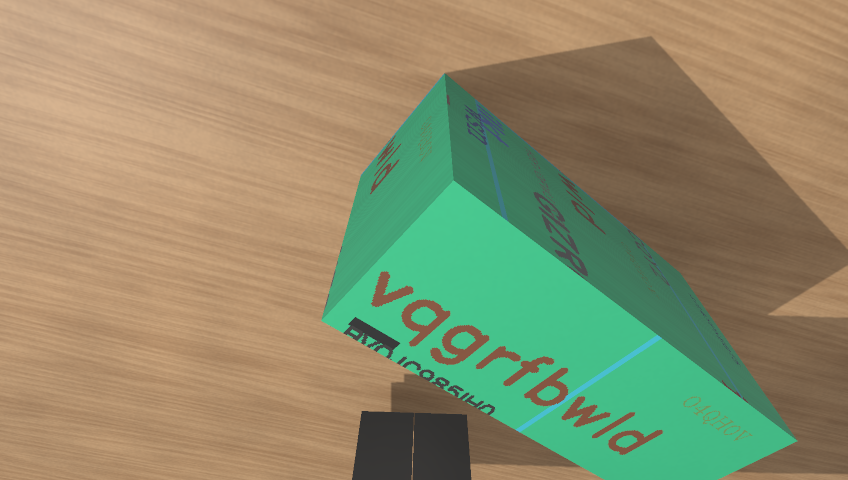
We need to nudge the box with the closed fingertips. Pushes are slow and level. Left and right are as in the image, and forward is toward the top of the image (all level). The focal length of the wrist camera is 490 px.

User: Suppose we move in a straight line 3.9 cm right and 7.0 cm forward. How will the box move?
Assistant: It slides, and turns counterclockwise by about 35° (seen from above).
